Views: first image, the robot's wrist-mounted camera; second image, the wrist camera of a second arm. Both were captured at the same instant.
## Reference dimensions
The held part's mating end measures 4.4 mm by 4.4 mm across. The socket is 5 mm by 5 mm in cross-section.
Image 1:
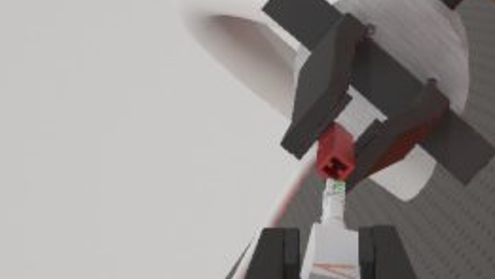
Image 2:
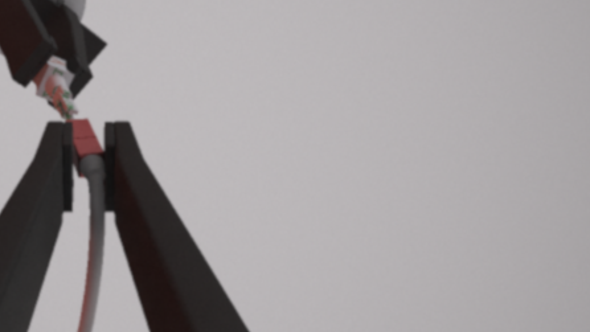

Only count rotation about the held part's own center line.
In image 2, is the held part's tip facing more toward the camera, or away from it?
toward
